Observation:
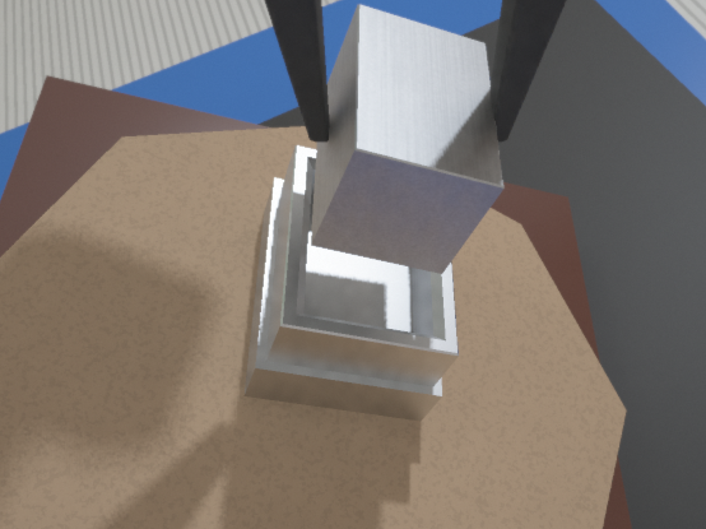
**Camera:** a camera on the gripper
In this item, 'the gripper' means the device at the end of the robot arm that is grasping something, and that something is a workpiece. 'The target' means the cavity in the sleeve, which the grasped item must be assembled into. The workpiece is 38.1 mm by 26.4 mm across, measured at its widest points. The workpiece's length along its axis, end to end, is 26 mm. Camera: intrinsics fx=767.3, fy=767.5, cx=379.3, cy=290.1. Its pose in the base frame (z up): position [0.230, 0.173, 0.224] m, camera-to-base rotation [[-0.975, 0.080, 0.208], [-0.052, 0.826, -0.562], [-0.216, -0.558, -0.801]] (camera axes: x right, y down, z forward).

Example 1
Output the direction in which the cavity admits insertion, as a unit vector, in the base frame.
[0.51, 0.03, -0.86]

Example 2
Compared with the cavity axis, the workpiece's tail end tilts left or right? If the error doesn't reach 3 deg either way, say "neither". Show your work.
Leading end at (377, 186)
20 mm back along its center line: (414, 116)
If it were straight, that would be at (411, 115)
The difference has a component of 2.9 px right
At about 5.46 px/mm, that's 2.9 / 5.46 = 0.5 mm
Its tail end leans asin(0.5 / 20) = 1° that way, so its leading end points left
=> neither

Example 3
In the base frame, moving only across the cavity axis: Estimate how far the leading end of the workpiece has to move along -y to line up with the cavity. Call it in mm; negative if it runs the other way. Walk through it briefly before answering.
Move right ≈ 4.5 mm, along [-0.83, 0.29, -0.48]
Move to the far side ≈ -1.5 mm, along [-0.24, -0.96, -0.17]
y: 4.5 × 0.29 + -1.5 × -0.96 = 2.7 mm
=> -2.7

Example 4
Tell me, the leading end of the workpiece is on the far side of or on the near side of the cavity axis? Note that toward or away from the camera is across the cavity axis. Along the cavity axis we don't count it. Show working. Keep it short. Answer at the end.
Leading end at (377, 186), cavity at (373, 243)
Gap along the axis ≈ 14.6 mm
Pushed straight in, it lands at (356, 229)
Its miss has a component of 5.1 px to the far side
Scale that way ≈ 3.42 px/mm
Offset = 5.1 / 3.42 = 1.5 mm
=> Far side

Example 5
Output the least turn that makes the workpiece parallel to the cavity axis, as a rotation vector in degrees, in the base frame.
[0, 2, 0]

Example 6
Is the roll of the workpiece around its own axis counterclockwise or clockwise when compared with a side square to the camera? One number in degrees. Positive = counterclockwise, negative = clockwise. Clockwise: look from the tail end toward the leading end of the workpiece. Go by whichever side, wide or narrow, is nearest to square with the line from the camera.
20

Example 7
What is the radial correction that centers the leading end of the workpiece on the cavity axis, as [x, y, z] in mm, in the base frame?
[-3.4, 2.8, -1.9]

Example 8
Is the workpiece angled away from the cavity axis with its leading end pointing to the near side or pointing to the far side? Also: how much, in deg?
1 deg to the near side
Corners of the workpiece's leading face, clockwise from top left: (318, 105), (433, 136), (441, 275), (310, 246)
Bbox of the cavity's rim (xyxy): [305, 163, 436, 331]
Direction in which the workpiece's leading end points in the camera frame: [-0.34, 0.54, 0.77]
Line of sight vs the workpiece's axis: 46 deg
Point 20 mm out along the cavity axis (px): (404, 183)
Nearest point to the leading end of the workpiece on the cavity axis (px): (395, 201)
